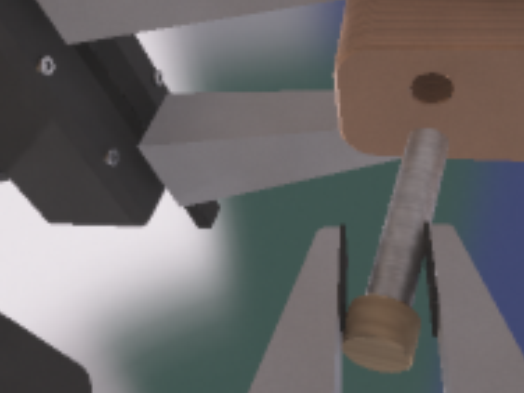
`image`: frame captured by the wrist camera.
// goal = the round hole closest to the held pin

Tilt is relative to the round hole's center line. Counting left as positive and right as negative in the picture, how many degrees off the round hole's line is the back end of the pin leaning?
8°
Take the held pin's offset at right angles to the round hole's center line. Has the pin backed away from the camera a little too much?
Yes
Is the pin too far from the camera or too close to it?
Too far from the camera, by 4.3 mm.
